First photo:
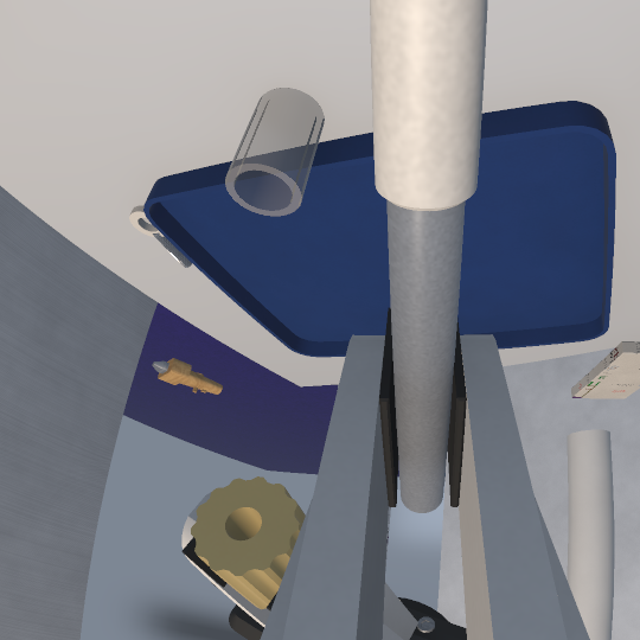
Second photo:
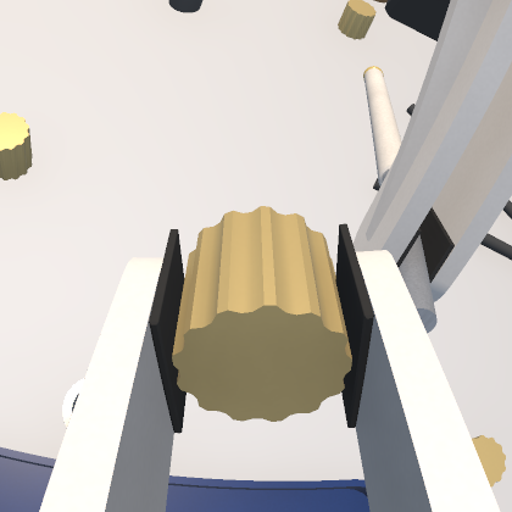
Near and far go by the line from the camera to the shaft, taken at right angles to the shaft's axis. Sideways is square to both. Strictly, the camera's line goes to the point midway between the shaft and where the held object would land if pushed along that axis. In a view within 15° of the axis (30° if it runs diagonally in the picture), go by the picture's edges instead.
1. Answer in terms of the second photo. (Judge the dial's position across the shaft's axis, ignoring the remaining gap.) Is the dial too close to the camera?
Yes.
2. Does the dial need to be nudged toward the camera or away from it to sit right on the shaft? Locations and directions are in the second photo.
Away from it
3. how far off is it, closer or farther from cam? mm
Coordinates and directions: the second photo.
closer, 18.1 mm
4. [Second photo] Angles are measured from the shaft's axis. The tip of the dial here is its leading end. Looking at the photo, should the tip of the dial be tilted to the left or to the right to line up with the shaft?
To the right.
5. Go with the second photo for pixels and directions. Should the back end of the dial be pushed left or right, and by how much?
Left, 10°
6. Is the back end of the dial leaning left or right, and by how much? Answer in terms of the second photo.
Right, 10°
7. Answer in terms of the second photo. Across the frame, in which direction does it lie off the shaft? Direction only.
left
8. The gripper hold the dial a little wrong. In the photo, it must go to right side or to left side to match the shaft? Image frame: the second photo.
Right side
